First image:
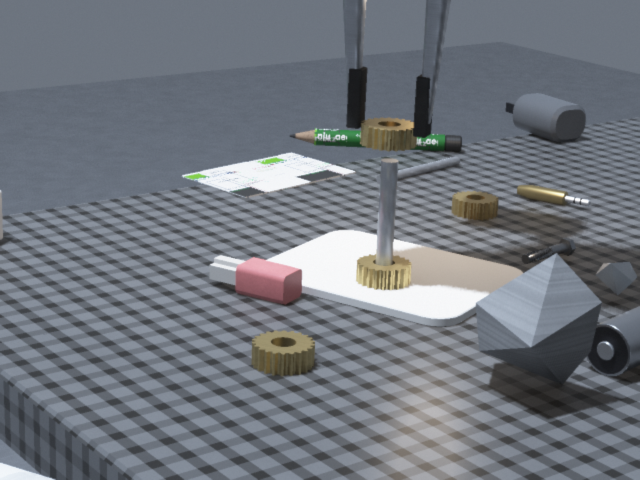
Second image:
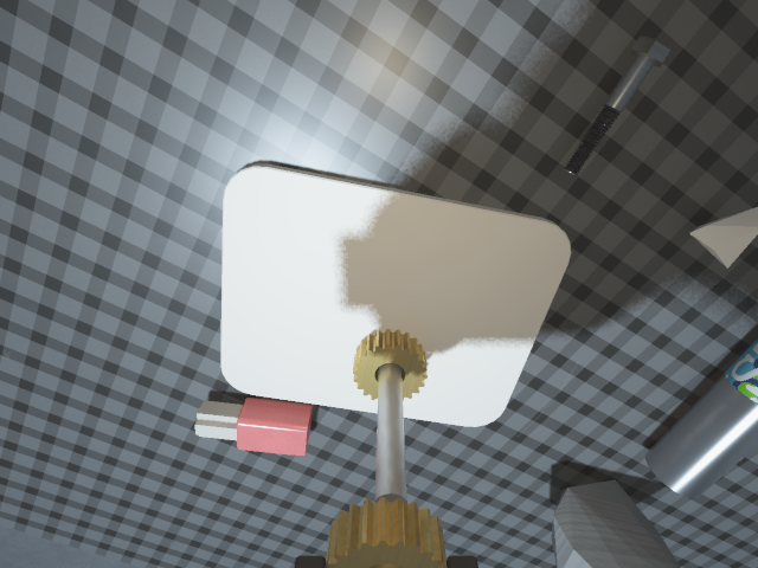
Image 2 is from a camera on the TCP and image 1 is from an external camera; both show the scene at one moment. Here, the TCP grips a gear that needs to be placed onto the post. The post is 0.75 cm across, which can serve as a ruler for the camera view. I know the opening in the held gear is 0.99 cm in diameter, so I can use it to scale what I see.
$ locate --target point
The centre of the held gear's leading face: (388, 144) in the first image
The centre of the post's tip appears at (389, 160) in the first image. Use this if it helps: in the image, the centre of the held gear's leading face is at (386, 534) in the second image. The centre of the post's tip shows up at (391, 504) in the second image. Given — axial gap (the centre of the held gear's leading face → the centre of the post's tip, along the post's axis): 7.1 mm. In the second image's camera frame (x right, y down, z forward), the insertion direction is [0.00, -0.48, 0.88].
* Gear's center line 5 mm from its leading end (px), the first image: (388, 133)
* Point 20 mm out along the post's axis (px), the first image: (392, 115)
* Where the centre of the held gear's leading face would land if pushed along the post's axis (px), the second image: (386, 504)
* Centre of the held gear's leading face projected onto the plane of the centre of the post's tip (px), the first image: (387, 160)
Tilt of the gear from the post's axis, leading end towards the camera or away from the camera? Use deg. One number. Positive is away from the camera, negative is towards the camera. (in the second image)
-0.2
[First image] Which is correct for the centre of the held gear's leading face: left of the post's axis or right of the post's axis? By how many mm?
Left, 1.0 mm
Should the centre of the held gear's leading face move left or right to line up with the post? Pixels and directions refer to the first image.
Right
